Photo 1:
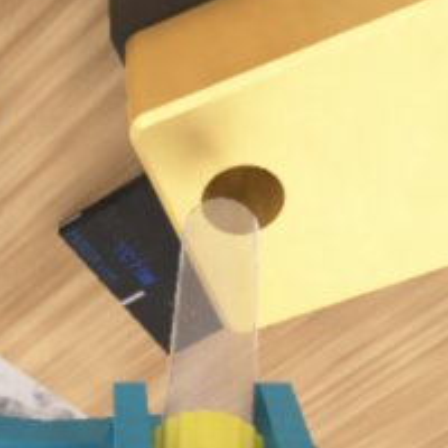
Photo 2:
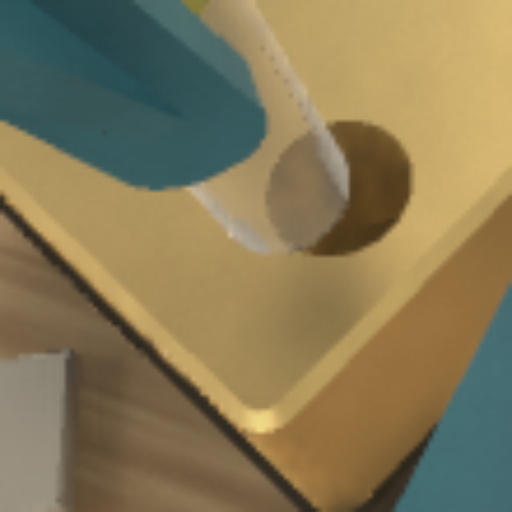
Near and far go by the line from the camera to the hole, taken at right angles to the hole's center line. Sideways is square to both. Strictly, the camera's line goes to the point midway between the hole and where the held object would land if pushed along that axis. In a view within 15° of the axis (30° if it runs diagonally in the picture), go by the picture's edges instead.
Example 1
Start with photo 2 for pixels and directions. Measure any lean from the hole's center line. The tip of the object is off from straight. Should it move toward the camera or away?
toward
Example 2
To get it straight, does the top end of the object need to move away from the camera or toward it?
Away
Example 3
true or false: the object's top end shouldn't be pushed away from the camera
false
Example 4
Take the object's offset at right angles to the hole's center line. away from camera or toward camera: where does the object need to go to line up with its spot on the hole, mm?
away from camera, 5 mm
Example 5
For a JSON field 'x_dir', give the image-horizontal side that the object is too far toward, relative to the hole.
left
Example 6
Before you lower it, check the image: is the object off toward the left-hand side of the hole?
Yes
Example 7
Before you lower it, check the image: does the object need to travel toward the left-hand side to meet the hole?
No
